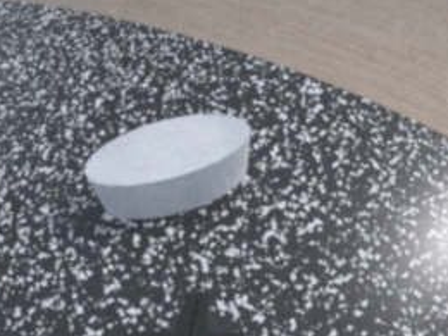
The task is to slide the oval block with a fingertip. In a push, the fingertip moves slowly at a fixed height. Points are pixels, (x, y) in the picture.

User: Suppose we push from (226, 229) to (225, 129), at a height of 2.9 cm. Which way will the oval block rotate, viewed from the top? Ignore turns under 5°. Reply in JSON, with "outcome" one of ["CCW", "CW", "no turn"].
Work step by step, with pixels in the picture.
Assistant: In the picture, it goes mostly up.
The center of mass is at (171, 167). Projected to the push's height, it's at (170, 160).
The push's line passes right of the center of mass.
Pushing up, right of the center of mass, turns it counterclockwise.
Answer: {"outcome": "CCW"}
